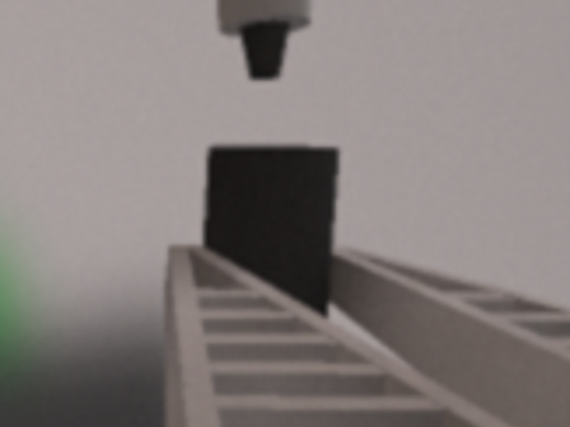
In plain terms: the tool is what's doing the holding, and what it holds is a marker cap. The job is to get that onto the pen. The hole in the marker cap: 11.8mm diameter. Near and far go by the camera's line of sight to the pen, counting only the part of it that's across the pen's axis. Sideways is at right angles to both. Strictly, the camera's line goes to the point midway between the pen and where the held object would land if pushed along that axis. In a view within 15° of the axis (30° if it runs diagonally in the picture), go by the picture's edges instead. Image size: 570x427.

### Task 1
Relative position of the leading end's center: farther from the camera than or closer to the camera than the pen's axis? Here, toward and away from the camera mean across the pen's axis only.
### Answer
farther

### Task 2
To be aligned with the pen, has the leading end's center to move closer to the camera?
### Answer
yes

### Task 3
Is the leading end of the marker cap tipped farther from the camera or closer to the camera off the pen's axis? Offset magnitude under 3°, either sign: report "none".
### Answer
closer

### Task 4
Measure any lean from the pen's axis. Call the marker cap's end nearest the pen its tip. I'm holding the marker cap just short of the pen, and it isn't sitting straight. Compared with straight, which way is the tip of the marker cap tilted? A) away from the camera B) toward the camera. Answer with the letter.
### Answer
B
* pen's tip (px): (264, 77)
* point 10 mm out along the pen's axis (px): (265, 166)
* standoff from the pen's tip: 6.5 mm
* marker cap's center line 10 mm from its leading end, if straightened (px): (273, 229)
